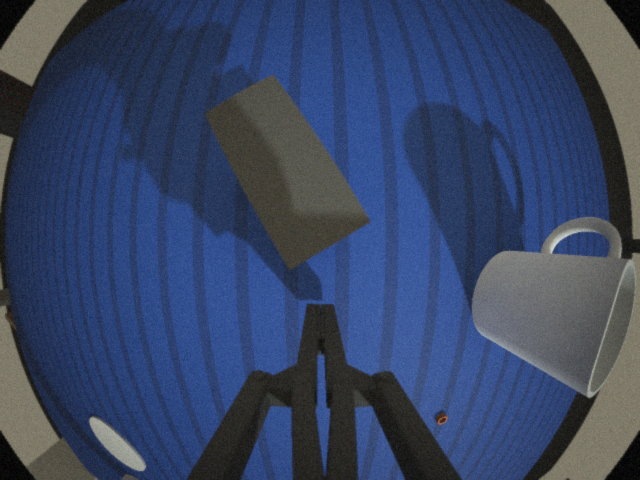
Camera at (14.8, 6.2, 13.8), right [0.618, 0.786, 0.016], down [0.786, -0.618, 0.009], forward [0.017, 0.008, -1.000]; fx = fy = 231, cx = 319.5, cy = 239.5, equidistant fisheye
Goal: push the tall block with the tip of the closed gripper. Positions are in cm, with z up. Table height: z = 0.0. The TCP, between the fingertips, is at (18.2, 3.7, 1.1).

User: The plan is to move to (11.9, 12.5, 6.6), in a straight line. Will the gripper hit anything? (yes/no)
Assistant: yes
